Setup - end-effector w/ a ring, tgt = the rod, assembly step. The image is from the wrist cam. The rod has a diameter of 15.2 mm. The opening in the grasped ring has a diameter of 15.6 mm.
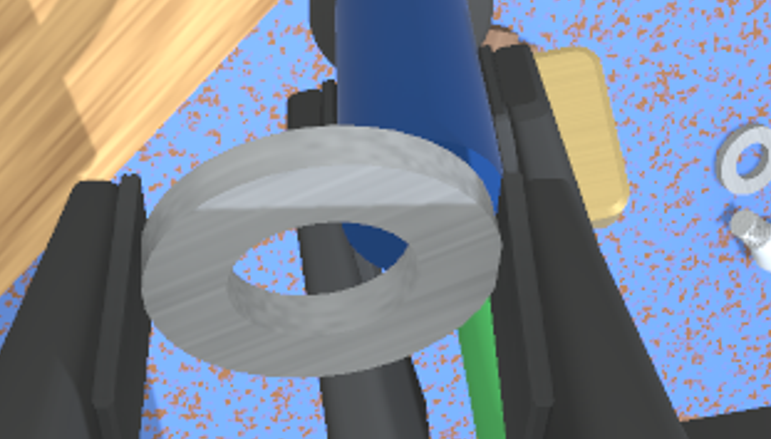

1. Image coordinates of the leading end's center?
(318, 240)
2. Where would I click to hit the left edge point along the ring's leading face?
(143, 263)
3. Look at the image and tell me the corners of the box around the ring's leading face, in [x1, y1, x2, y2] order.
[141, 123, 492, 338]
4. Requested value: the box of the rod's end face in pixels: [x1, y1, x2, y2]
[340, 139, 509, 276]
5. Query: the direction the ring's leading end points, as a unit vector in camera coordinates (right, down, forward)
[-0.10, -0.74, 0.67]
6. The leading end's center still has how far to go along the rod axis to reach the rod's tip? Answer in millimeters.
9.5 mm
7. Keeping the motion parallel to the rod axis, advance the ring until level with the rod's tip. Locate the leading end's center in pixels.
(318, 175)
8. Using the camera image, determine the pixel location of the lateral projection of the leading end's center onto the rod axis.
(432, 277)
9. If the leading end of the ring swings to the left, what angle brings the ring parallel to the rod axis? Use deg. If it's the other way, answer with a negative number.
-5
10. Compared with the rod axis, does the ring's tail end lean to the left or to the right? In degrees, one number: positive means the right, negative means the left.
5
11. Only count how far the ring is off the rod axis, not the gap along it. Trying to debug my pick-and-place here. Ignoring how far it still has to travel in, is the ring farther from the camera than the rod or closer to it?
Closer
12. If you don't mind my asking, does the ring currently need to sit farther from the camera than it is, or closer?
farther
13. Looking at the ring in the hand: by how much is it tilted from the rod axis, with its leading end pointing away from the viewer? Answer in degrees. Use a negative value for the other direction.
-17
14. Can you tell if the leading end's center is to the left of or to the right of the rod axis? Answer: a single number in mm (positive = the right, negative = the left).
-9.3
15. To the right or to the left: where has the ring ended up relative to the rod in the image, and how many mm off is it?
To the left, 9.3 mm
